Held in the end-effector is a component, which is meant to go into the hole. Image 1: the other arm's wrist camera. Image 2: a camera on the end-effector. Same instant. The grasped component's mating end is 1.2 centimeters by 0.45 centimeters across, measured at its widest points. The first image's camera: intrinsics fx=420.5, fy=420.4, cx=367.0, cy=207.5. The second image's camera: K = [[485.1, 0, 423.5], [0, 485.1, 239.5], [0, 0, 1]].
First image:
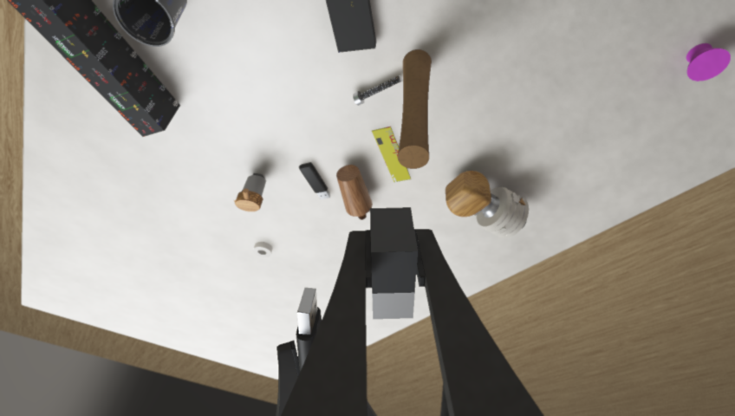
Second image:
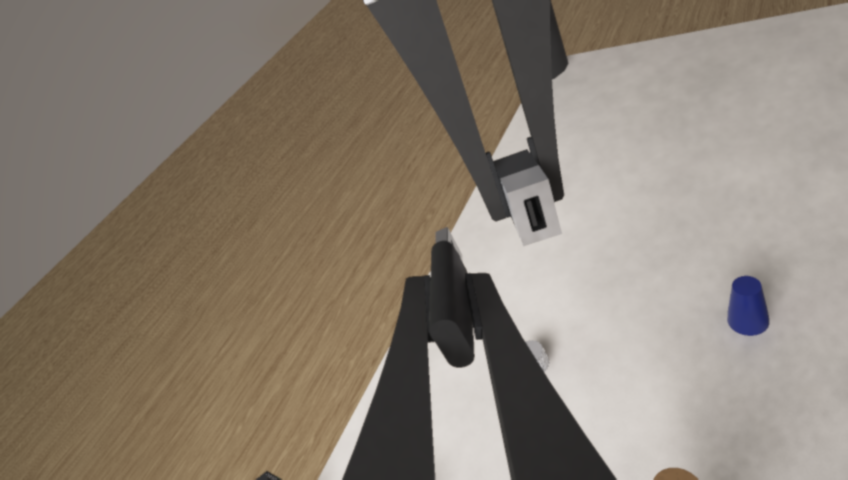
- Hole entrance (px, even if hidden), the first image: (391, 294)
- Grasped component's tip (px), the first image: (306, 299)
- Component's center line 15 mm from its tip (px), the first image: (309, 326)
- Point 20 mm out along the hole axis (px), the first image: (390, 329)
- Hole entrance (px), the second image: (535, 214)
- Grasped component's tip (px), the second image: (449, 243)
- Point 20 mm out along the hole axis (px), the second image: (550, 243)
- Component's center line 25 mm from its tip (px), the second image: (450, 284)
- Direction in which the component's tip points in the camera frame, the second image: [0.03, -0.47, 0.88]
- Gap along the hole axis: 1 mm
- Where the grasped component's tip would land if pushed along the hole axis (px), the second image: (448, 241)
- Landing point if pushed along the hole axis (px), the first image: (306, 297)
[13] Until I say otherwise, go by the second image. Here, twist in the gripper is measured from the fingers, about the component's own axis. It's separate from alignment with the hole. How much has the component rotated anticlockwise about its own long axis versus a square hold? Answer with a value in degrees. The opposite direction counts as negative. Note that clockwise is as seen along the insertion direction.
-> 24.4
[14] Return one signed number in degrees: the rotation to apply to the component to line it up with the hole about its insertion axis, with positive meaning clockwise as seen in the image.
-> 6.8
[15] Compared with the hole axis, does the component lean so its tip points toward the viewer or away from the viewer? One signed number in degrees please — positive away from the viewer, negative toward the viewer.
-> 1.4
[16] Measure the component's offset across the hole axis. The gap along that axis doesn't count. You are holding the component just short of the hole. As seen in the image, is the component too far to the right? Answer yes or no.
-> No
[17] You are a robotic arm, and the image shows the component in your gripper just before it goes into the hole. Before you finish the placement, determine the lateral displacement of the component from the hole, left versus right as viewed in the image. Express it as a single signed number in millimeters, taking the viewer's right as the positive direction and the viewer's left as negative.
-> -30 mm
